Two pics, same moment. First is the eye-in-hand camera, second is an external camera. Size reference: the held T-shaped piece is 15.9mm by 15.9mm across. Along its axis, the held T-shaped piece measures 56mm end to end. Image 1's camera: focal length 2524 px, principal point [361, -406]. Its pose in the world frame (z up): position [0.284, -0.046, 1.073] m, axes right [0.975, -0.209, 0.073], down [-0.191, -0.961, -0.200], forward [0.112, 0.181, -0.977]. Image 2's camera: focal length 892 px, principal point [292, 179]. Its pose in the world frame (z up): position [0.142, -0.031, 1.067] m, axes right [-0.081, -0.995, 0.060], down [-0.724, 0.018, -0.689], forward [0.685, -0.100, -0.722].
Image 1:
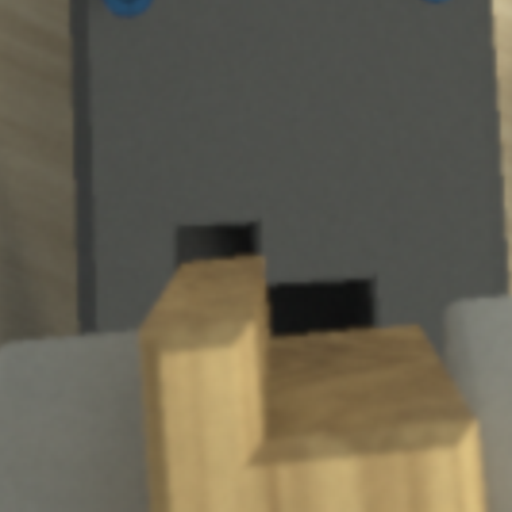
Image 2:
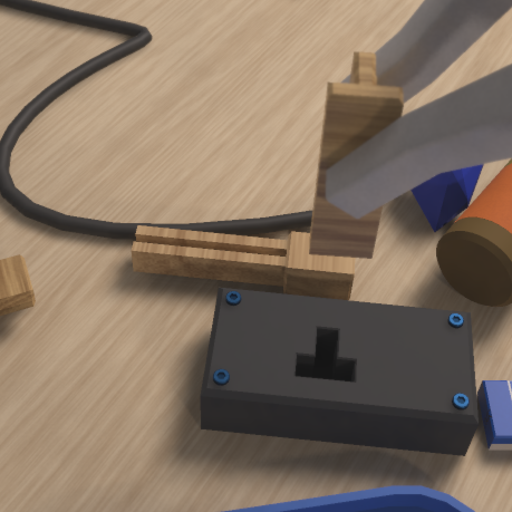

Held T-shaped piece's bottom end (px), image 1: [306, 369]
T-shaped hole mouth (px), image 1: [276, 321]
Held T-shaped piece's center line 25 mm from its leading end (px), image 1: [310, 412]
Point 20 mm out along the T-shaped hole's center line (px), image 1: [285, 341]
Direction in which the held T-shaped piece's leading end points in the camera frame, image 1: [-0.03, 0.20, 0.98]
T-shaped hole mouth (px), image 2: [326, 352]
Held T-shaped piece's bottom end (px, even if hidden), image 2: [340, 234]
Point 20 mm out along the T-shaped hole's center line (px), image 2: [332, 314]
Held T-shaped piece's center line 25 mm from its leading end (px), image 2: [350, 170]
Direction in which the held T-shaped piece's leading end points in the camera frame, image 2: [-0.06, 0.66, 0.75]
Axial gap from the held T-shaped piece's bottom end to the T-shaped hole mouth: 55.8 mm
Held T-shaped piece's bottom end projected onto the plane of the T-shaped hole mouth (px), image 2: [322, 352]
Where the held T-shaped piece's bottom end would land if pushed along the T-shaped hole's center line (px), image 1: [275, 307]
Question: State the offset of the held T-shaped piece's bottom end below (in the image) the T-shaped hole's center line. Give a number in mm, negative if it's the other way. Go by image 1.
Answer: -1.2
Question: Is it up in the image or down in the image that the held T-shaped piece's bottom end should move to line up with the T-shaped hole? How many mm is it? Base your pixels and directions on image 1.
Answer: 1.2 mm down
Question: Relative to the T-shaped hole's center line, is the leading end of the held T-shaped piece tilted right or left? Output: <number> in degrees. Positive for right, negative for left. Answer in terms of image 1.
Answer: +2
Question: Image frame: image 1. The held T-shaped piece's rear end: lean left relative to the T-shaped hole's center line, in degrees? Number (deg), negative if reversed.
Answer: +2
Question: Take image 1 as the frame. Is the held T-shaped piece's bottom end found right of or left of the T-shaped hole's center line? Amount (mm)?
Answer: 0.1 mm left
